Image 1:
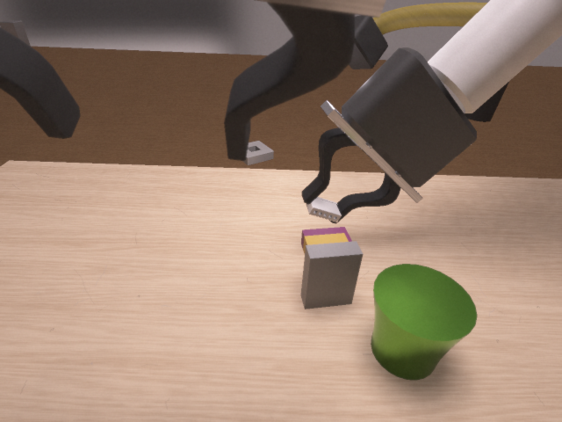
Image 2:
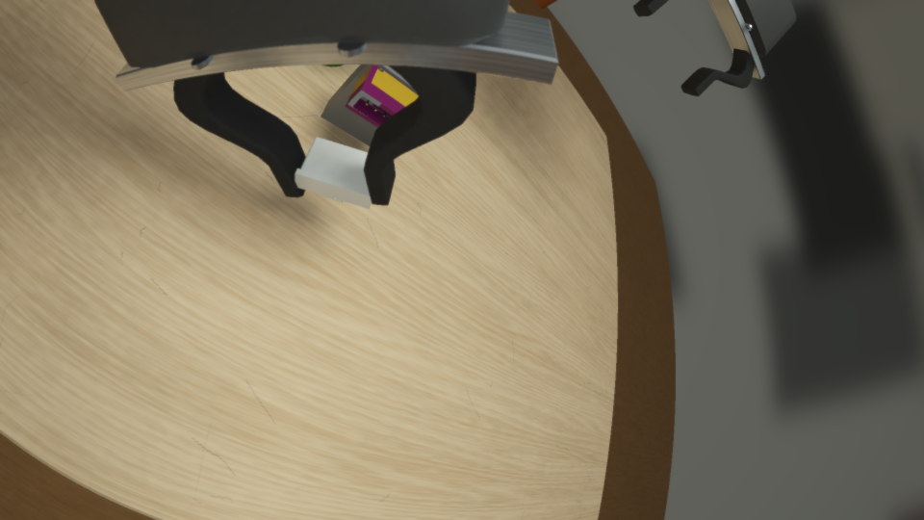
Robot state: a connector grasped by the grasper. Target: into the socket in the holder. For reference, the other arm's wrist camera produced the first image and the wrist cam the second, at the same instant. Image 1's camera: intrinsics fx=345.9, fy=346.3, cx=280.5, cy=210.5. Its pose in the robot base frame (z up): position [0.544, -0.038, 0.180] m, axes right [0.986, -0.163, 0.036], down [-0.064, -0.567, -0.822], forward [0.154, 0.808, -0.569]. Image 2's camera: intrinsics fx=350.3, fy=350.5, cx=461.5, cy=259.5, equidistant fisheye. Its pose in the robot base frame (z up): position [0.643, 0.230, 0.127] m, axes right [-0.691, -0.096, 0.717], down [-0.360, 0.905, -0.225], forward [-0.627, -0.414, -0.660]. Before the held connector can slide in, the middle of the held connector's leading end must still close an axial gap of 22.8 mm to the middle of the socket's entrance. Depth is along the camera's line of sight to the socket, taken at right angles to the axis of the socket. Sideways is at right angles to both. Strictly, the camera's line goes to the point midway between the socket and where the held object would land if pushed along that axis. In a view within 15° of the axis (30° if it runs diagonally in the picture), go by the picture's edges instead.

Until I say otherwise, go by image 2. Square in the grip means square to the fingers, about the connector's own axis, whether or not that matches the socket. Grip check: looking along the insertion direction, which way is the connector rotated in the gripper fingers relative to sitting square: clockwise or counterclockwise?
Clockwise
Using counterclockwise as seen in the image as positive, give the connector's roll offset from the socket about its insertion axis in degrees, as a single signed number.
22
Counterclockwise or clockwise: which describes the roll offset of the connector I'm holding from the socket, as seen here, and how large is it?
Counterclockwise, 22°.
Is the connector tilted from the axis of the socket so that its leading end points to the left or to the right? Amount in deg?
right, 1°
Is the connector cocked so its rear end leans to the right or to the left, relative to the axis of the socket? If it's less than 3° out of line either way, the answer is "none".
none
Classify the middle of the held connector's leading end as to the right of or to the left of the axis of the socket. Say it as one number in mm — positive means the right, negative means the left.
-8
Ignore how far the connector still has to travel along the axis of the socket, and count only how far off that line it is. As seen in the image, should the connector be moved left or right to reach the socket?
Right
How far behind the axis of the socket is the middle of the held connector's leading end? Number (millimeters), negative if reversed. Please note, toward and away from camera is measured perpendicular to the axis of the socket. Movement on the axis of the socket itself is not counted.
-2
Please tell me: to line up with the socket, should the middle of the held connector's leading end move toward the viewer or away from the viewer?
away
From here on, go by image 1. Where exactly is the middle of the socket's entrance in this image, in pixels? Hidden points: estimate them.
(322, 235)
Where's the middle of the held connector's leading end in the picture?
(325, 215)
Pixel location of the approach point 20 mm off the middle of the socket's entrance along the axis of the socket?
(315, 217)
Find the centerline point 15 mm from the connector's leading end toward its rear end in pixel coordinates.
(320, 203)
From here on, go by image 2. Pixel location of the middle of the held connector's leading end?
(348, 152)
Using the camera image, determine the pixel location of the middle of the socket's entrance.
(383, 118)
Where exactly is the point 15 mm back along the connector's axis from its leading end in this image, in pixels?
(334, 187)
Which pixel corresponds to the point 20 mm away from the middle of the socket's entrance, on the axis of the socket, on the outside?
(370, 157)
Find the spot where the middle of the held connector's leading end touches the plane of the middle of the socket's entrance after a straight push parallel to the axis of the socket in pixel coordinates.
(365, 107)
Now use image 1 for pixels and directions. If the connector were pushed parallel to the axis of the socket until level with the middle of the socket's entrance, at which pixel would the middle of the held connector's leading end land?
(334, 234)
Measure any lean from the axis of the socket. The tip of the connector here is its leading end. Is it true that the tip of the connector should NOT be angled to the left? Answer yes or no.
yes
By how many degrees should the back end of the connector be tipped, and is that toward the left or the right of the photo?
2°, toward the left.
